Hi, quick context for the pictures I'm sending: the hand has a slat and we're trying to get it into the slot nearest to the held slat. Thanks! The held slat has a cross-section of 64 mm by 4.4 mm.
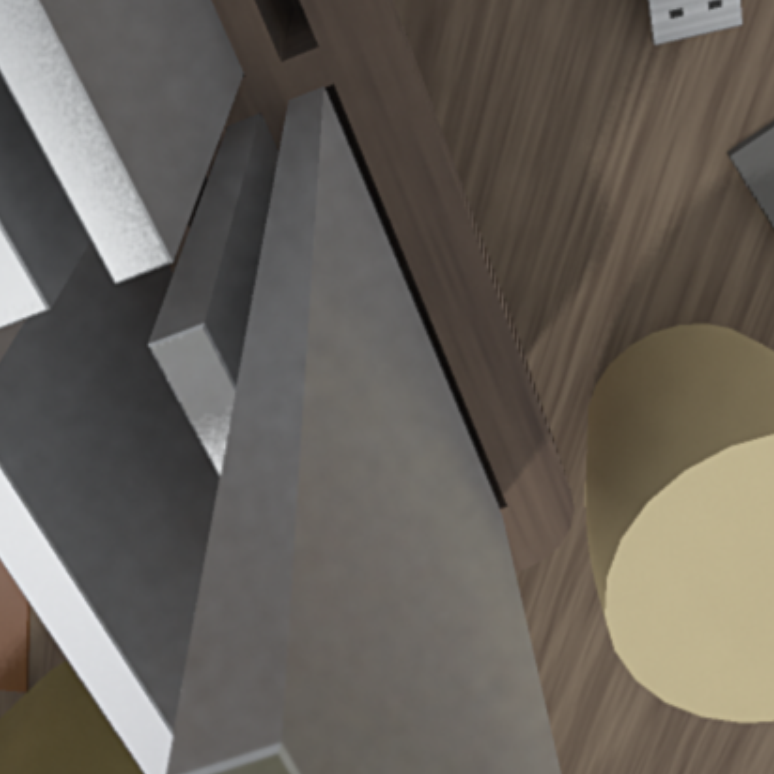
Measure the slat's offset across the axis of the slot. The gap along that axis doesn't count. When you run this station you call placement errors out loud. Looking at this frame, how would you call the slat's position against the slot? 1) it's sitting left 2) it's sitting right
1
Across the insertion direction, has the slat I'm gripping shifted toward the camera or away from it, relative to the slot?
It has shifted toward the camera.
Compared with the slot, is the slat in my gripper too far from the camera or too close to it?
It's too close to the camera.
